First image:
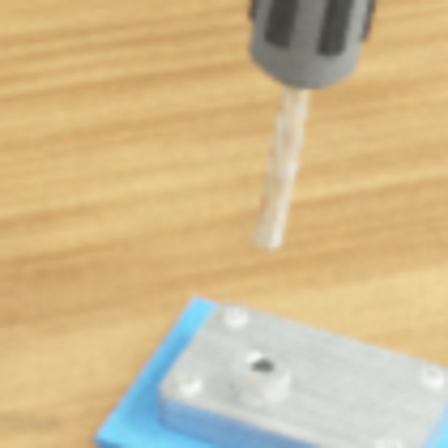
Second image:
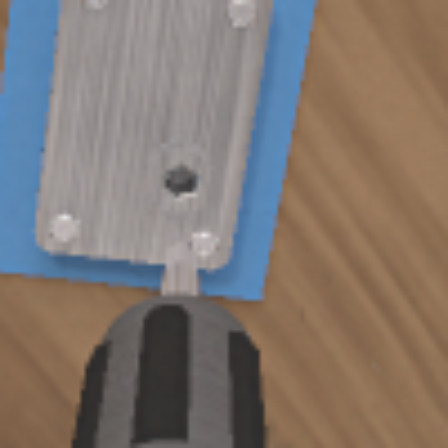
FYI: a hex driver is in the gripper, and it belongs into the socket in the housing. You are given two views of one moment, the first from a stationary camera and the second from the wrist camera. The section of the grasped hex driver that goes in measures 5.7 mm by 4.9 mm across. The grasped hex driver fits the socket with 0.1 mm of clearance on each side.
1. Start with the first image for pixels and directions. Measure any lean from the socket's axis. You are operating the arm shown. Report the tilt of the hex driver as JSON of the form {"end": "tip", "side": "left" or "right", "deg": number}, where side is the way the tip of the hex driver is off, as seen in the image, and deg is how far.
{"end": "tip", "side": "left", "deg": 4}
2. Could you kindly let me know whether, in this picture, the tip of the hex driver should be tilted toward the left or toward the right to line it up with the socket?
The tip should be tilted toward the right.
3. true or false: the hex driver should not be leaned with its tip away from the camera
false
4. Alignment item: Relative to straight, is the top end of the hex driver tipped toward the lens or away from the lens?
The top end is tipped 3° away from the lens.
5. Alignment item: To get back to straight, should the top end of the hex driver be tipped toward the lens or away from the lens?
The top end should be tipped 3° toward the lens.
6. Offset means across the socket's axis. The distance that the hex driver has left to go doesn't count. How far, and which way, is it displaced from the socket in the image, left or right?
2 mm left
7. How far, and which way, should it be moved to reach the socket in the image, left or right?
2 mm right
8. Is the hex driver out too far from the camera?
Yes
